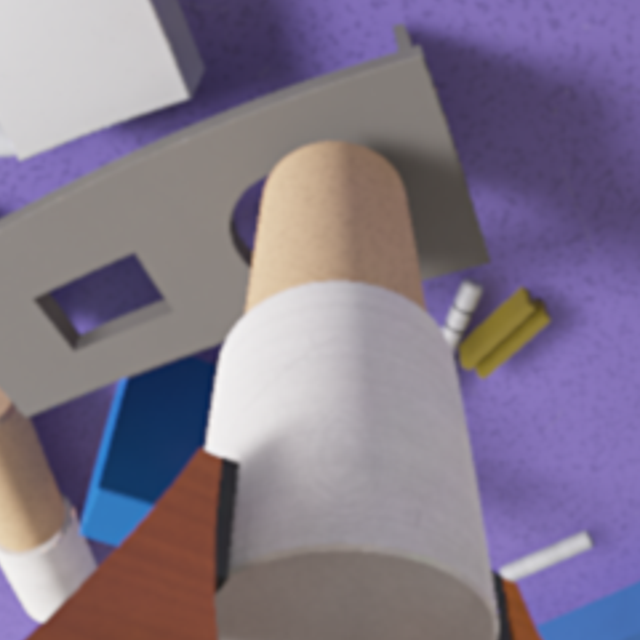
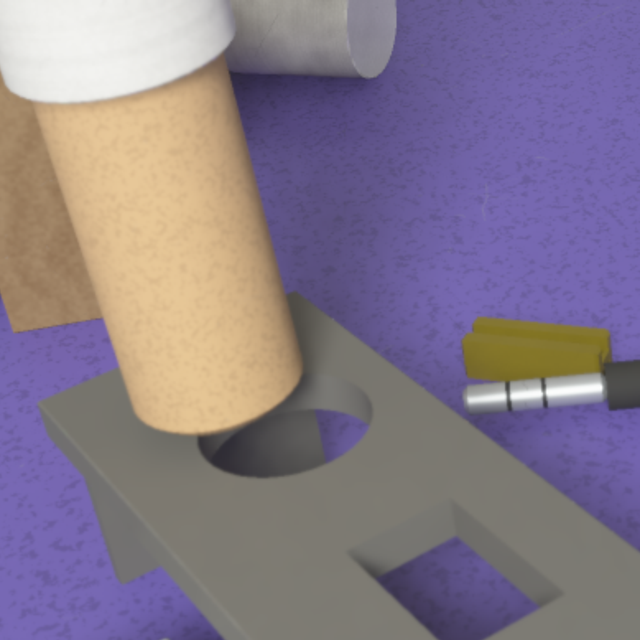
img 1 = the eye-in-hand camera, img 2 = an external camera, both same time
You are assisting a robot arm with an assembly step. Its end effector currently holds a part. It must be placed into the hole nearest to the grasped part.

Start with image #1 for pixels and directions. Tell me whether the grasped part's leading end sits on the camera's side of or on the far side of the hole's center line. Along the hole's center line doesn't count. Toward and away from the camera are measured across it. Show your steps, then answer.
Image #1: tip at (334, 201), hole at (297, 229)
Image #2: tip at (220, 390), hole at (285, 423)
Let g be the gap along the axis, d the offset away from image #1's camera, and s the offset to the right in image #1
s ≈ 7.8 mm
In image #1 it looks -6.8 mm out along the axis: 0.5 g + 0.87 d - 0.04 s = -6.8
In image #2 it looks 8.0 mm out along the axis: 0.83 g - 0.02 d + 0.55 s = 8.0
Solving: g = 4.2 mm, d = -9.9 mm
So: Camera's side
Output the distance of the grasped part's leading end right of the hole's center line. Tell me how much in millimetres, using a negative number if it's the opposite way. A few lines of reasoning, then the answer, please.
Tip at (334, 201), hole at (297, 229)
Gap along the axis ≈ 4.2 mm
Pushed straight in, it lands at (334, 192)
Its miss has a component of 35.6 px right
Scale that way ≈ 4.57 px/mm
Offset = 35.6 / 4.57 = 7.8 mm
So: +7.8
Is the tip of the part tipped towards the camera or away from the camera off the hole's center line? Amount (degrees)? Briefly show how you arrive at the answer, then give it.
If it were straight, the part would be seen about 27° from end-on
It's seen about 26° from end-on
Its rear end leans 27 - 26 = 1° towards the camera, so its tip points away from the camera
So: Away, 1 degree
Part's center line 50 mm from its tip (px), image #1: (336, 332)
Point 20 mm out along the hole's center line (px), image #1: (293, 276)
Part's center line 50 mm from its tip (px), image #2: (143, 127)
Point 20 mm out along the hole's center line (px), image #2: (262, 324)
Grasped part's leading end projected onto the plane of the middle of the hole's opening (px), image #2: (225, 410)
